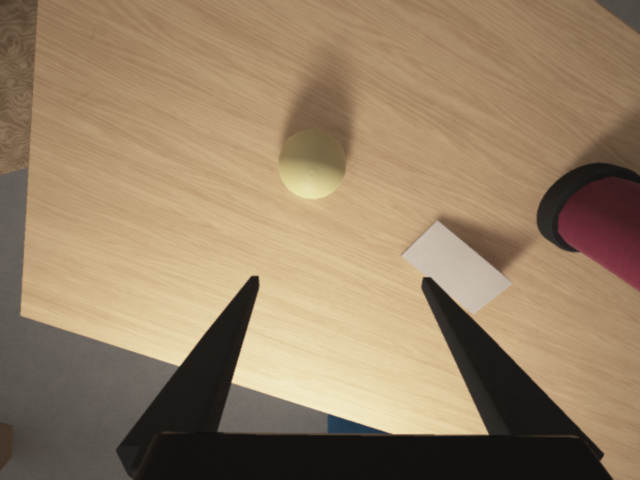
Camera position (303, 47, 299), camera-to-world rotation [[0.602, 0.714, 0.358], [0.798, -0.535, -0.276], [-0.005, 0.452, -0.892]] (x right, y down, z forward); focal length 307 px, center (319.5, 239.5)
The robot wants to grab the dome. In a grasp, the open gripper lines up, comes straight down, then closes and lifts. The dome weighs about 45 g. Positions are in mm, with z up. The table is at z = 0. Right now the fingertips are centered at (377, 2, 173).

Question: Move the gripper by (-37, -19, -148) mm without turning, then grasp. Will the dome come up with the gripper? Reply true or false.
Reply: false

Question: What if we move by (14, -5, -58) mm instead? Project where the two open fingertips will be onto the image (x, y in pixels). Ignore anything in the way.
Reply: (282, 249) and (399, 250)

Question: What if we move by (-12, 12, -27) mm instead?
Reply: (269, 227) and (416, 228)

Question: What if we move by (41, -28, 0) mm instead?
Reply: (271, 353) and (412, 354)

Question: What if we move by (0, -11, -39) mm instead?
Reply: (257, 253) and (387, 255)
